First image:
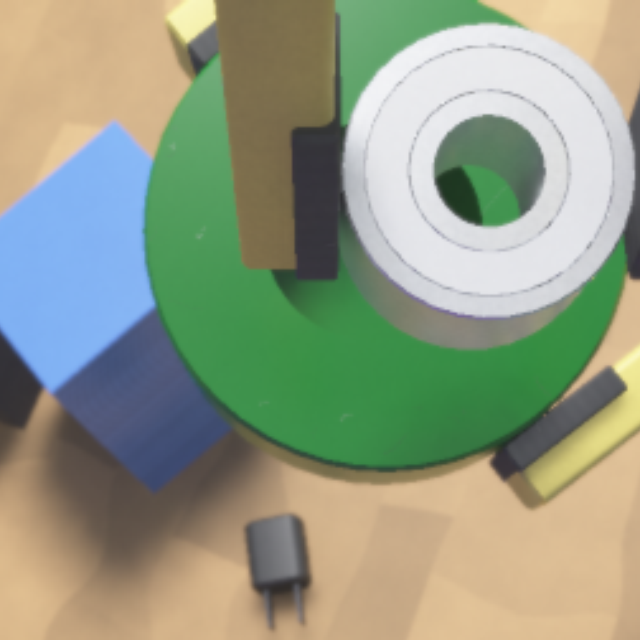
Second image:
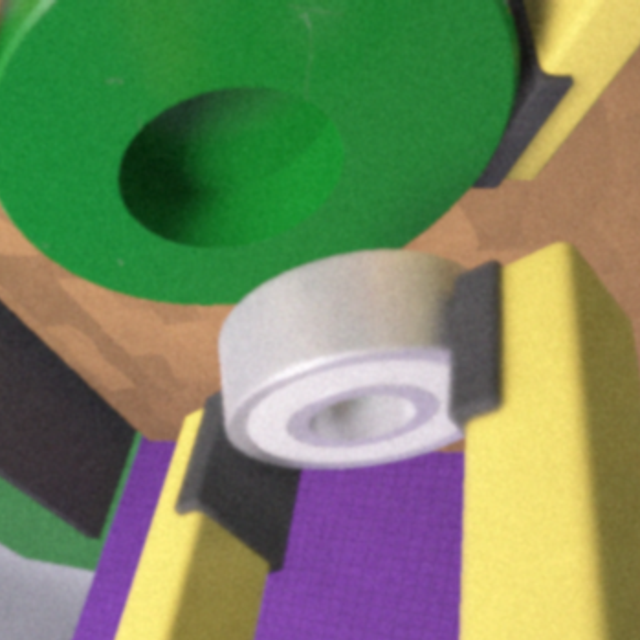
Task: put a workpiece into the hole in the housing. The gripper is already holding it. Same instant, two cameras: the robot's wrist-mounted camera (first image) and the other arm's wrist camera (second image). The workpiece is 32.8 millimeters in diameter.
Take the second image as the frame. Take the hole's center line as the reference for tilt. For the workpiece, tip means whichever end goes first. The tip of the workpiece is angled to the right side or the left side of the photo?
It is angled to the left side.
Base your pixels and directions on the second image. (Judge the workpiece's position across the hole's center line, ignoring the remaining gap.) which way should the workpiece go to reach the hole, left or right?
left
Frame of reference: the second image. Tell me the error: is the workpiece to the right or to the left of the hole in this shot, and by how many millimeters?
To the right, 13.7 millimeters
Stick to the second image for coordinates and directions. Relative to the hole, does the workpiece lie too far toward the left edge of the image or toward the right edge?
It lies too far toward the right edge.
